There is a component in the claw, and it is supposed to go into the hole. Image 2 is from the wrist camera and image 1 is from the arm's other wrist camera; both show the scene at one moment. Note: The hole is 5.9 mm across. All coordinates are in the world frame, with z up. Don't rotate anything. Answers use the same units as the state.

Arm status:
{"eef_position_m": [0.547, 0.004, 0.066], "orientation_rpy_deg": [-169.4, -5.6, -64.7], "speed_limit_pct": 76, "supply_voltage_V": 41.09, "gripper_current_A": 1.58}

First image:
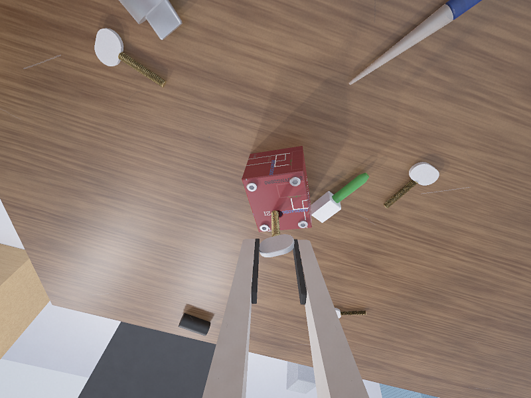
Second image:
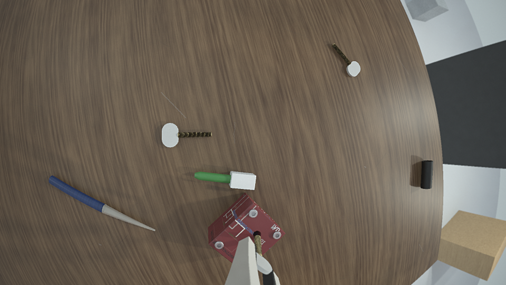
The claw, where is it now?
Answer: [0.547, 0.004, 0.066]
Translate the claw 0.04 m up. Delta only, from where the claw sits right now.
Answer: [0.000, 0.000, 0.040]
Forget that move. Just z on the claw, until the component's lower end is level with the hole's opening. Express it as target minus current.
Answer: [0.000, 0.000, -0.001]
